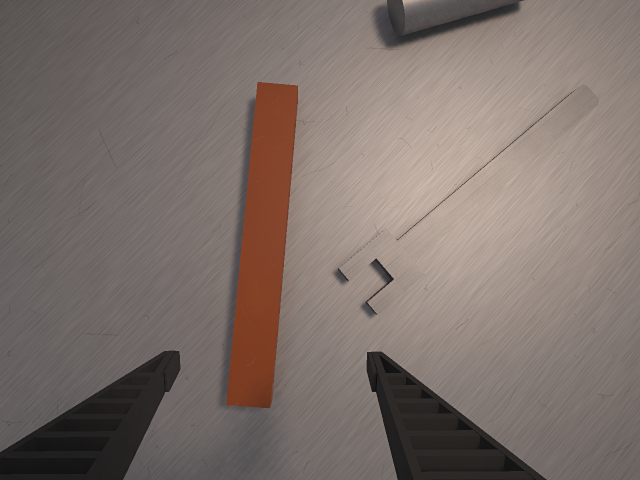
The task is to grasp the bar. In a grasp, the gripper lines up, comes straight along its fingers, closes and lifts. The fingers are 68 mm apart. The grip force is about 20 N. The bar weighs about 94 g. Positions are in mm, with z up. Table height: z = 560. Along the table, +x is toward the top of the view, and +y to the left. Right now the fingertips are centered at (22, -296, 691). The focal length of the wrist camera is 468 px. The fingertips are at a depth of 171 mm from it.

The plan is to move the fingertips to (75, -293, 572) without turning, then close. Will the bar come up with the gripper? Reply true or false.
true

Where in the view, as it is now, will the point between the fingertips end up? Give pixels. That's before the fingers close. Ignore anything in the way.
(282, 247)
